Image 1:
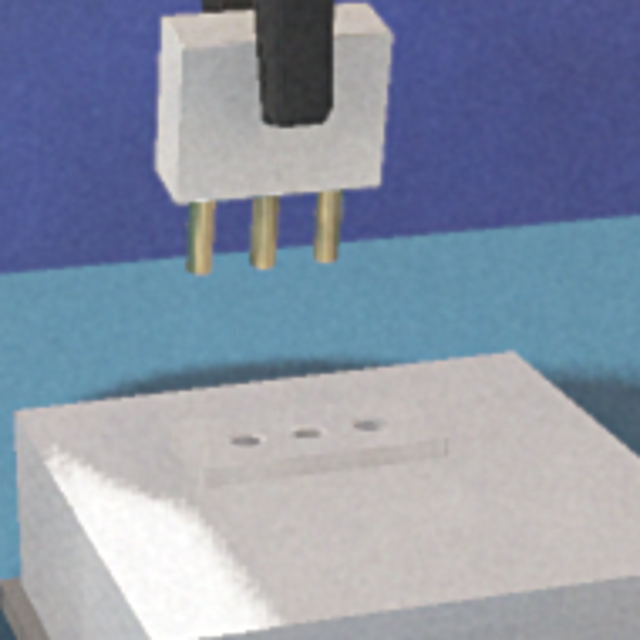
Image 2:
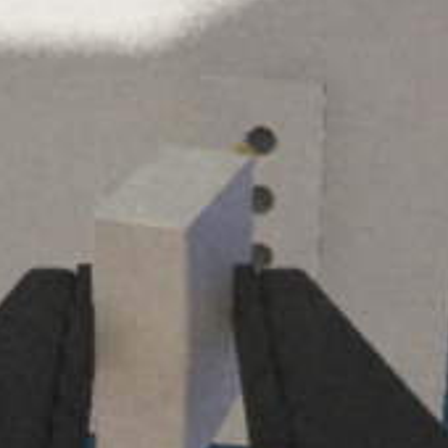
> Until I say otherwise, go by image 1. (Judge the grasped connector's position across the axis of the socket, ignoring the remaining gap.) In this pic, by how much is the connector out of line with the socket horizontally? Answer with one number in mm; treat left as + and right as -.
+5.3 mm

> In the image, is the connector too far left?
Yes

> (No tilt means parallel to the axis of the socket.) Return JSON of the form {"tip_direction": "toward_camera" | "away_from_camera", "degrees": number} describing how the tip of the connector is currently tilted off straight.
{"tip_direction": "away_from_camera", "degrees": 11}

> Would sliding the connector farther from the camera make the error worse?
No

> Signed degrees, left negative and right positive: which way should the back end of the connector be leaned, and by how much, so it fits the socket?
-4°

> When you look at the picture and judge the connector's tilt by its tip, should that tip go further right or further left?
The tip should go further right.

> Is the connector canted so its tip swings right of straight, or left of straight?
Left
